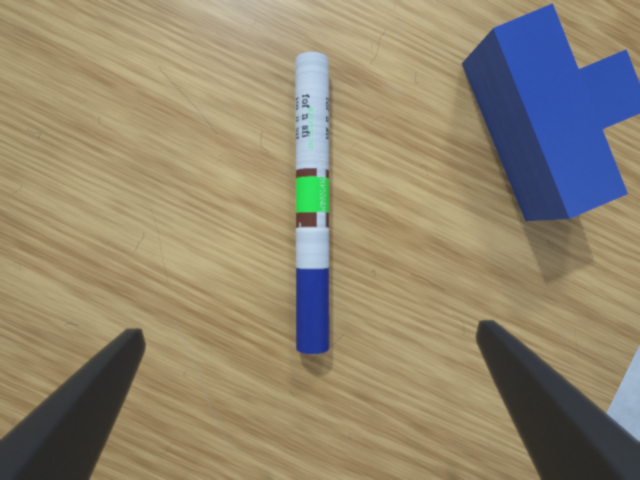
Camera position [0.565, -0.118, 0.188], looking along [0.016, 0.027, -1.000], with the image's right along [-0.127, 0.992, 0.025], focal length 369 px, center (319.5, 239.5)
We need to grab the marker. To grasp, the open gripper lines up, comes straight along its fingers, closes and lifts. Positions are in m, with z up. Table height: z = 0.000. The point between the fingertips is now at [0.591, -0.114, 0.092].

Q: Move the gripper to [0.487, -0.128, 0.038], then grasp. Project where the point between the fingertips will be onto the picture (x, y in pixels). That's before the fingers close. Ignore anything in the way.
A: [309, 36]

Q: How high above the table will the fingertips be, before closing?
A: 0.038 m

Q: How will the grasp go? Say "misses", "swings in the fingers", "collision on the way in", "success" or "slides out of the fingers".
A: misses

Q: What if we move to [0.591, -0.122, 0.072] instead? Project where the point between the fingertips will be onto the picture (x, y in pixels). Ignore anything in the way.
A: [286, 312]

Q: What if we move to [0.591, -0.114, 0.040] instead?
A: [311, 298]

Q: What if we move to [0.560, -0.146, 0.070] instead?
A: [224, 207]

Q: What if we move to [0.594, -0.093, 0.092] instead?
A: [391, 355]

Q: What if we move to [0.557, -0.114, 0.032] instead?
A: [321, 216]

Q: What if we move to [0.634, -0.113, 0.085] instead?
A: [296, 476]

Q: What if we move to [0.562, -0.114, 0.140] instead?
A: [342, 212]
